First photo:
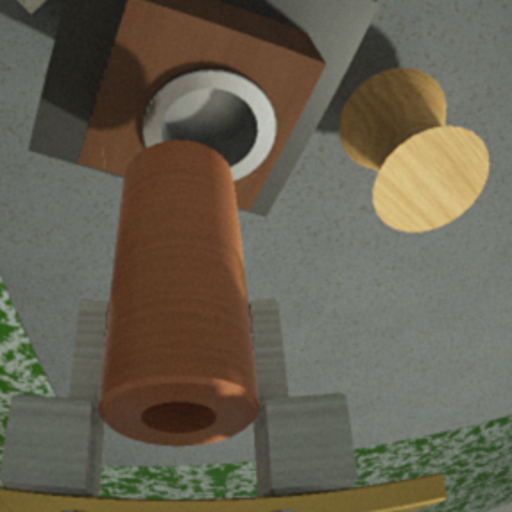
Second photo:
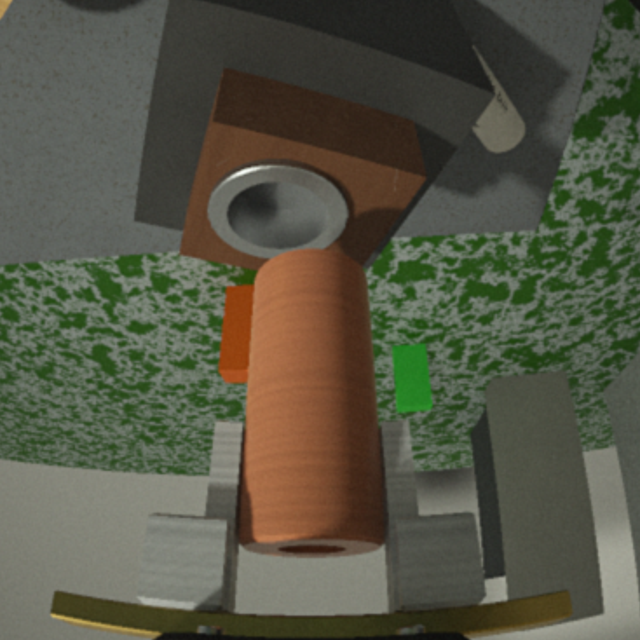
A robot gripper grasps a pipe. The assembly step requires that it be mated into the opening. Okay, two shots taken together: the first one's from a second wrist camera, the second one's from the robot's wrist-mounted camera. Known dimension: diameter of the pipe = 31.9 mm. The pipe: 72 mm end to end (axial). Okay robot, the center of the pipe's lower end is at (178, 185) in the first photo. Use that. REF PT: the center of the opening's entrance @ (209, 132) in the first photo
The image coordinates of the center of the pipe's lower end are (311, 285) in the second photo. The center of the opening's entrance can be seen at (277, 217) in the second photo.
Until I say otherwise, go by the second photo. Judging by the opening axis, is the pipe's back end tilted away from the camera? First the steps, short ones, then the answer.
If it were straight, the pipe would be seen about 56° from end-on
It's seen about 53° from end-on
Its back end leans 56 - 53 = 3° towards the camera, so its tip points away from the camera
Answer: No

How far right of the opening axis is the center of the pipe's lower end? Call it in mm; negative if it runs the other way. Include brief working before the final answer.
Tip at (311, 285), opening at (277, 217)
Gap along the axis ≈ 26.9 mm
Pushed straight in, it lands at (310, 214)
Its miss has a component of 33.1 px right
Scale that way ≈ 3.17 px/mm
Offset = 33.1 / 3.17 = 10.4 mm
Answer: +10.4

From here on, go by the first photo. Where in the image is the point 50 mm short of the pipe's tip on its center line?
(178, 328)

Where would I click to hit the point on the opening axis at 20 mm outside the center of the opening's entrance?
(213, 166)

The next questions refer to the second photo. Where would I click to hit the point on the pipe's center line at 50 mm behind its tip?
(311, 456)

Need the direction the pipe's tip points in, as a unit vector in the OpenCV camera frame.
[0.01, -0.78, 0.62]

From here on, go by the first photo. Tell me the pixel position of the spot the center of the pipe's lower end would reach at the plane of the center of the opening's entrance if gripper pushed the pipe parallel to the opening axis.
(177, 136)
